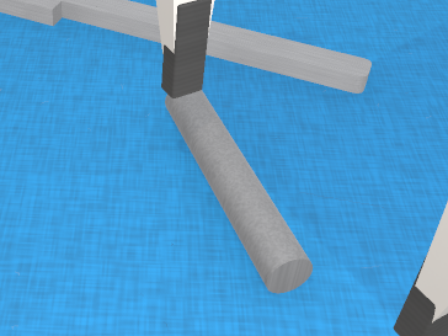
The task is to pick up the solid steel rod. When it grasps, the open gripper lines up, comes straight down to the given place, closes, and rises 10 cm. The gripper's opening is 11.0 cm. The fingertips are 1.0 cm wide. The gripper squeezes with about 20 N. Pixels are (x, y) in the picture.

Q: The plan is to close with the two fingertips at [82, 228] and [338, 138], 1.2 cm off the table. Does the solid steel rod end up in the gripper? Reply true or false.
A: false
